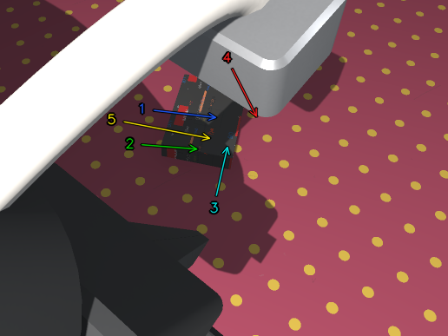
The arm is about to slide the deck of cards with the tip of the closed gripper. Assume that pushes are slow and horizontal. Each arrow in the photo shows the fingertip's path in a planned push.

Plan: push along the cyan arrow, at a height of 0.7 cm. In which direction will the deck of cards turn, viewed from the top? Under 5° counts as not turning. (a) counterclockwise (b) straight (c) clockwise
a
